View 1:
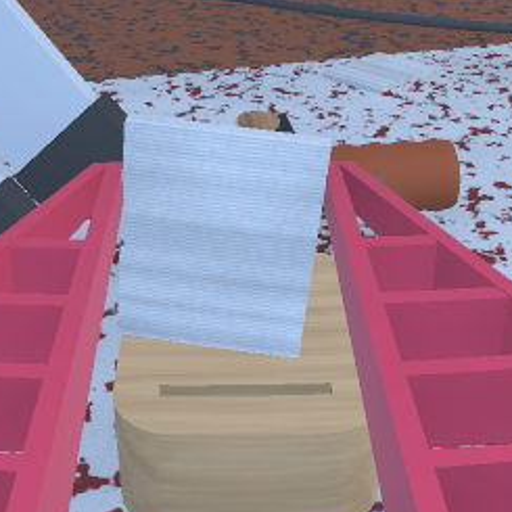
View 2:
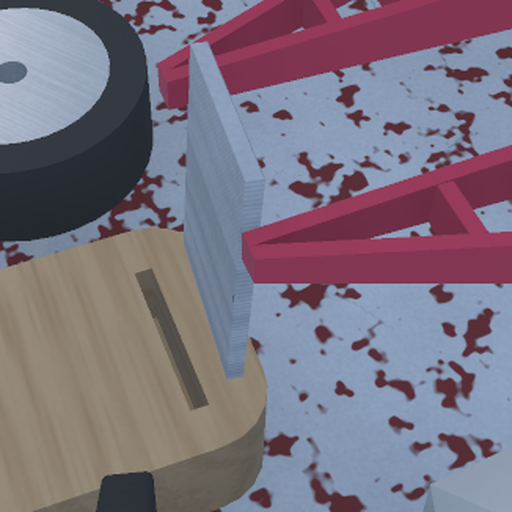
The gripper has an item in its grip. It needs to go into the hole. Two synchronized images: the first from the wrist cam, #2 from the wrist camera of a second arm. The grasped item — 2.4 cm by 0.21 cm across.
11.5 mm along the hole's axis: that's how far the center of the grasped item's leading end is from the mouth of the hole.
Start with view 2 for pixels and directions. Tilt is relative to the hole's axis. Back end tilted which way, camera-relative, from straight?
Away from the camera.

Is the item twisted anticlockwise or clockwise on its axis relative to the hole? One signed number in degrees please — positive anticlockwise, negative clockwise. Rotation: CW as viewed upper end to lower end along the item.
-7

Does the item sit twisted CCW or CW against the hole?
It sits twisted 7° CW.

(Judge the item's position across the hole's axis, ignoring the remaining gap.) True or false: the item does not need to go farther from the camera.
False

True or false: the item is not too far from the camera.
True

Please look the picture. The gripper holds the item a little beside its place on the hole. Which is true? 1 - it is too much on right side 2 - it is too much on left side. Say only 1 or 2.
1

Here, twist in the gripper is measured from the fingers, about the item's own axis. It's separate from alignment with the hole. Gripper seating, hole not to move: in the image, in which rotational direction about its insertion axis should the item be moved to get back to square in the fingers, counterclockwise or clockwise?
Counterclockwise

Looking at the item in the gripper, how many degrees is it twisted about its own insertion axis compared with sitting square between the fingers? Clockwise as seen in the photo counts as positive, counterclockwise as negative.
7°

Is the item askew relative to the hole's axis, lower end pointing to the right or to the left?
Left

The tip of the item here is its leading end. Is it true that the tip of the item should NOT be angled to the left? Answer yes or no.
yes
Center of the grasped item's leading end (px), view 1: (208, 342)
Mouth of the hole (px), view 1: (245, 390)
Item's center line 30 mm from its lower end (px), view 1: (227, 143)
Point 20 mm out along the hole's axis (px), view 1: (245, 270)
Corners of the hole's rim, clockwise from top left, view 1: (159, 384), (330, 382), (332, 393), (158, 396)
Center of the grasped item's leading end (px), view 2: (211, 307)
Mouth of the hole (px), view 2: (170, 336)
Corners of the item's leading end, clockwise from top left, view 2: (183, 244), (198, 241), (243, 378), (226, 380)
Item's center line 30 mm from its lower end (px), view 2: (224, 120)
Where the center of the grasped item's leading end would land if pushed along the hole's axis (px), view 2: (212, 354)
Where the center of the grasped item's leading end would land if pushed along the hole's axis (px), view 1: (209, 409)
